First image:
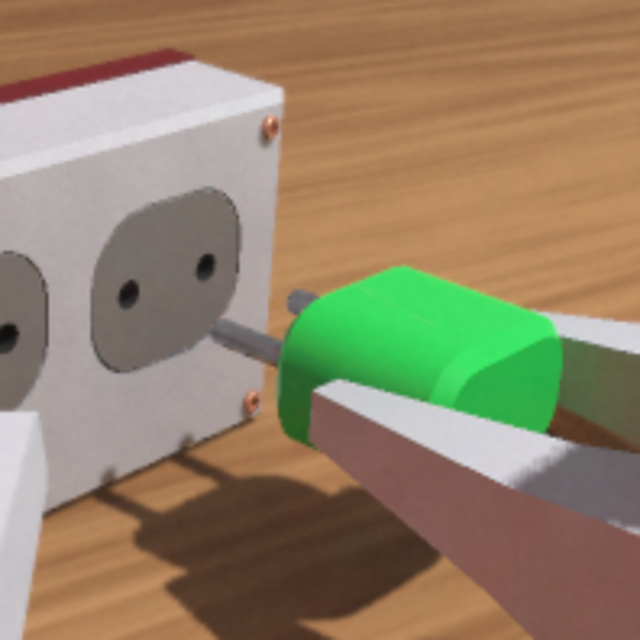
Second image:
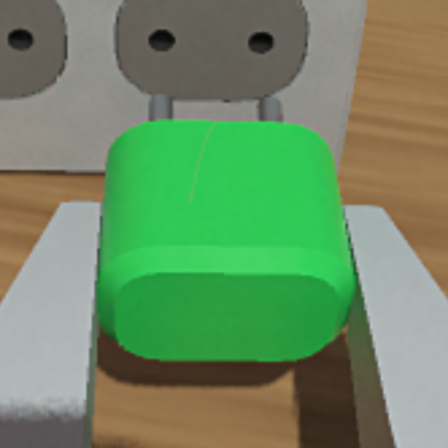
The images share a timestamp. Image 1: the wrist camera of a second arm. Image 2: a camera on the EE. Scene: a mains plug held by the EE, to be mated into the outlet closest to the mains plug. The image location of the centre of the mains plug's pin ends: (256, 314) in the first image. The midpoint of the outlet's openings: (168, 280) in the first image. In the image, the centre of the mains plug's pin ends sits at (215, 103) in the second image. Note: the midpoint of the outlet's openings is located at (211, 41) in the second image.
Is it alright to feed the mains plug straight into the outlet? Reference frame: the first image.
Yes. It's lined up and straight, so push it straight in.
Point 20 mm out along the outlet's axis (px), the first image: (260, 316)
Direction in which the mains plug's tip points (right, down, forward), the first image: [-0.80, -0.33, 0.50]
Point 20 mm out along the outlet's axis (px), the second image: (215, 106)
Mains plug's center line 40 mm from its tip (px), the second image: (224, 273)
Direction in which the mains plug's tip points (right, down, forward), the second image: [0.01, -0.69, 0.72]
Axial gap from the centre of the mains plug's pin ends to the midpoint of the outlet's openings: 19.2 mm
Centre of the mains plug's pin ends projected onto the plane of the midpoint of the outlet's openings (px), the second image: (211, 41)
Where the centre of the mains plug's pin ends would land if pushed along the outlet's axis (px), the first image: (168, 280)
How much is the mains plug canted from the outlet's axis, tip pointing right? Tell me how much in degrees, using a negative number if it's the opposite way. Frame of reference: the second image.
0.2
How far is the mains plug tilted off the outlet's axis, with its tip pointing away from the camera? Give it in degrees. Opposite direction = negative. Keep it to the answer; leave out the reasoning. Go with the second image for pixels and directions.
-0.3
